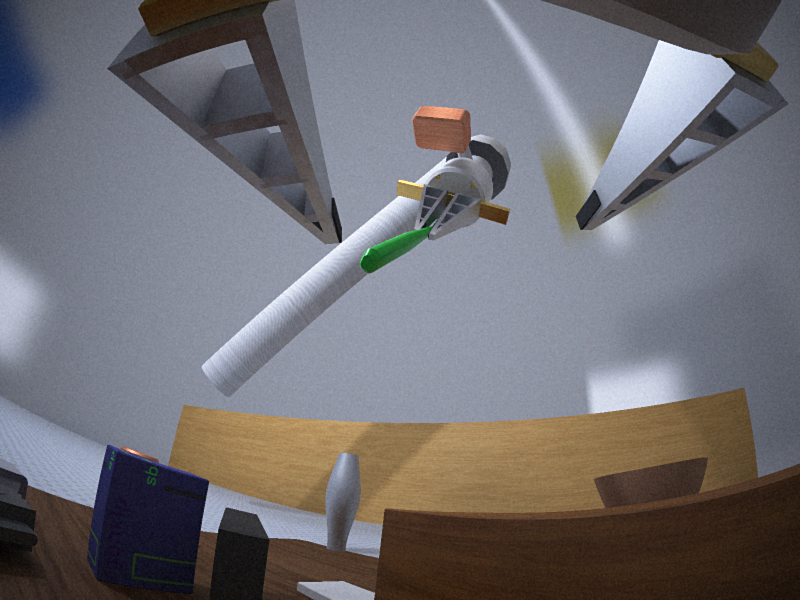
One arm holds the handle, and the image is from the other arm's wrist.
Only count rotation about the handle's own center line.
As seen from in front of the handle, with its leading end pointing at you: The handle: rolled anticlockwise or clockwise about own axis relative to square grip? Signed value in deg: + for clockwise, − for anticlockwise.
17
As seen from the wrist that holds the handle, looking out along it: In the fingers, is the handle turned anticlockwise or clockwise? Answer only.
Anticlockwise
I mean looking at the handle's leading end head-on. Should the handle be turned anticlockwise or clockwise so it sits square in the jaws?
Anticlockwise
